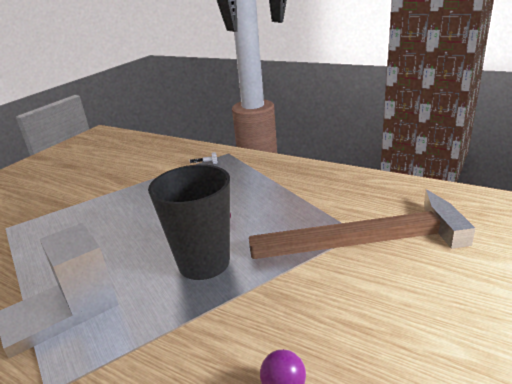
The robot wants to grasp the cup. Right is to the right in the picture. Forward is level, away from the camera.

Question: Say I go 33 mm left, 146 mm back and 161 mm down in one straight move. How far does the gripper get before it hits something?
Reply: About 178 mm
